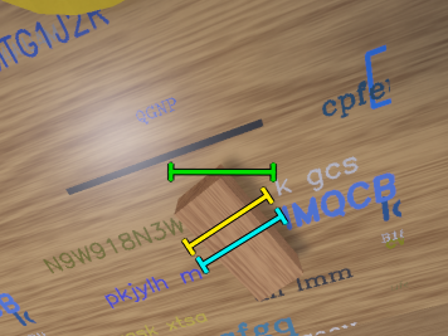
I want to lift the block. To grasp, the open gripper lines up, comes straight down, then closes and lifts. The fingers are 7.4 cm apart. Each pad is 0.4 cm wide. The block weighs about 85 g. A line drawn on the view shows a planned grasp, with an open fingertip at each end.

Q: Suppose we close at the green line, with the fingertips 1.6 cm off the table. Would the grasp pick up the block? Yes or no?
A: No
